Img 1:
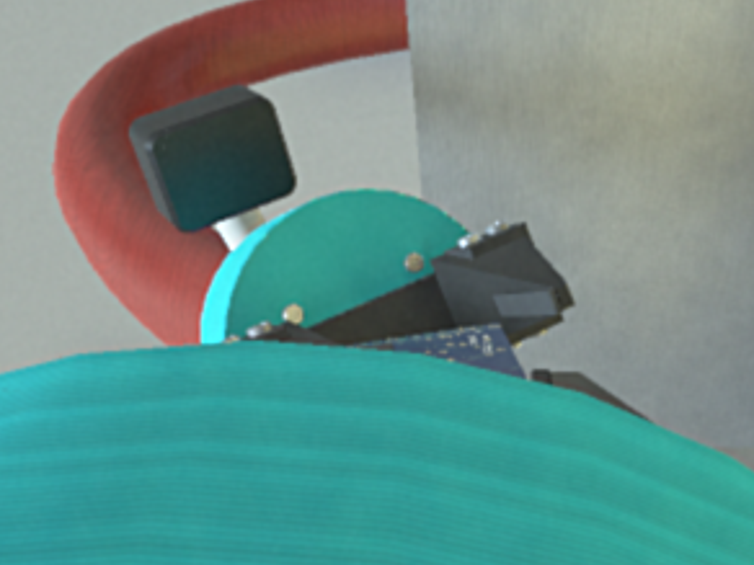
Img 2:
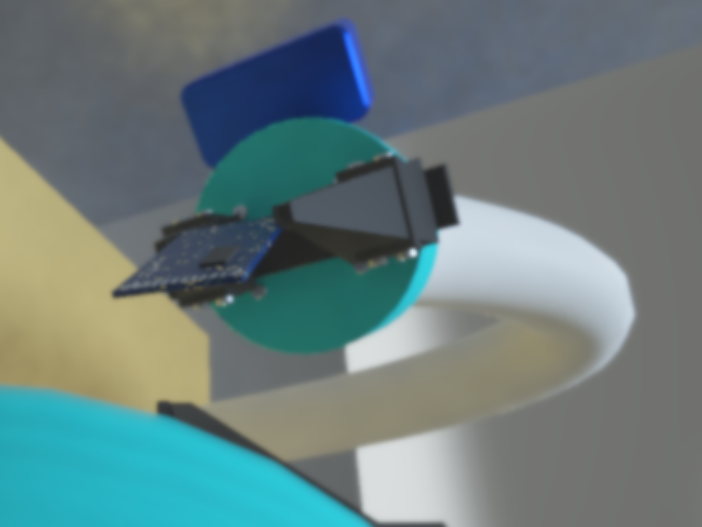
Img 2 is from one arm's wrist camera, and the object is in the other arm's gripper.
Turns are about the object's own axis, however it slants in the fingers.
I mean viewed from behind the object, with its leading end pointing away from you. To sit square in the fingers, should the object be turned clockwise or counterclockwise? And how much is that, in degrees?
Clockwise, 8 deg
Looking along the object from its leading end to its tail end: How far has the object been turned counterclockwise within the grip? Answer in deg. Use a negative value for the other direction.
-8
